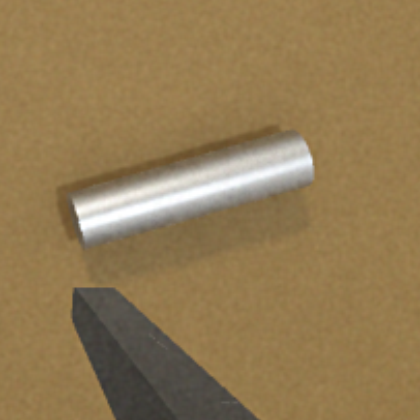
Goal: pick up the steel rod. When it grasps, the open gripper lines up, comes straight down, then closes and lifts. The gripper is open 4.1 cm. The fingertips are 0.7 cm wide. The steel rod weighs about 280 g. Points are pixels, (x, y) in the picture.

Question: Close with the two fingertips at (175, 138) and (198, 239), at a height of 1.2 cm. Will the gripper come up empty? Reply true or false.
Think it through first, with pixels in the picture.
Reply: Way in: clear.
The fingers overlap it by 1.1 cm from their tips.
Width at the pads: 2.2 cm
Once gripped, the pads press on it about 5° from head-on.
Weight: about 280 g
Center of mass: (186, 189), 0.0 cm horizontally from the middle of where it's gripped
The pads can hold that.
Answer: false
